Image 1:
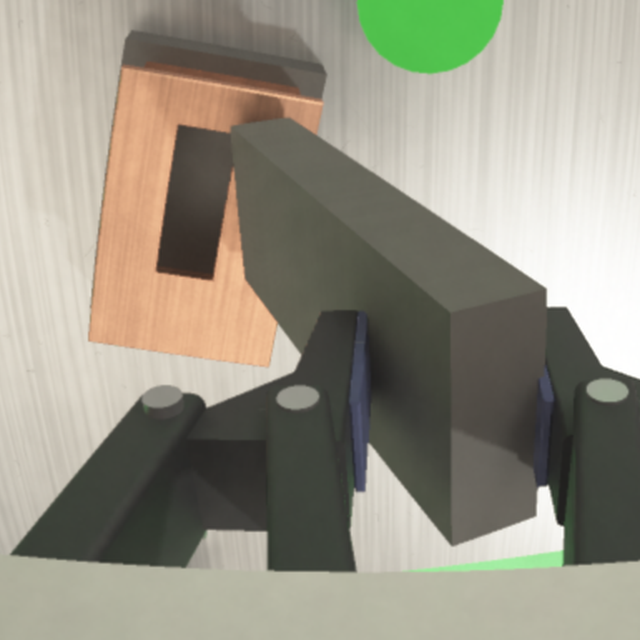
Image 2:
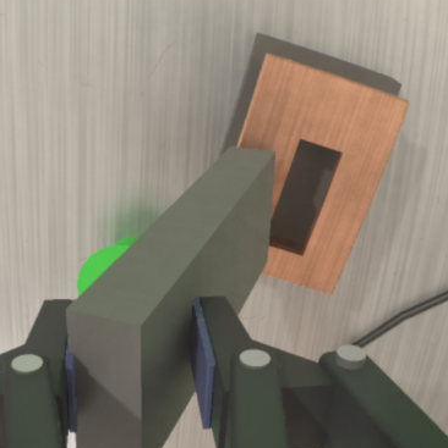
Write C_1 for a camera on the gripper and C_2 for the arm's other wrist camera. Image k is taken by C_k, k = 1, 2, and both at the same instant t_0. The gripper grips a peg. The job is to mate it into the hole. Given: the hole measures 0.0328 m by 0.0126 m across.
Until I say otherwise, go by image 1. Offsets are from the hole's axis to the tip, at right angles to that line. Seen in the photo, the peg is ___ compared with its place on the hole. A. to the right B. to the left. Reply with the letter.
A
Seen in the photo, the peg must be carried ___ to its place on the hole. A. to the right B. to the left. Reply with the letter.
B
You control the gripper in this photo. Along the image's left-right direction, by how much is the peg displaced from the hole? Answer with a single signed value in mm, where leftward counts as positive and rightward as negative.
-14 mm
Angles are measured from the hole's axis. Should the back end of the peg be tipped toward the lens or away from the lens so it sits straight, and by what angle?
Away from the lens, 3°
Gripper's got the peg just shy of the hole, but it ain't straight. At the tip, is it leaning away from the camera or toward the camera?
Away
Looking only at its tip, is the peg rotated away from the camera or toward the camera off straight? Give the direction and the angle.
Away from the camera, 3°
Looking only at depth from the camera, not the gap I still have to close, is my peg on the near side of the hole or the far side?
It's on the near side.
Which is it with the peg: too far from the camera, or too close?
Too close to the camera, 3 mm.
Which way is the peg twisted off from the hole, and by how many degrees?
Counterclockwise, 15°
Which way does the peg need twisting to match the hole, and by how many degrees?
Clockwise, 15°
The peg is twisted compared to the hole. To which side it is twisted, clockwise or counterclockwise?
Counterclockwise
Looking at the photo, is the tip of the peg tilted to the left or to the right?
To the left.
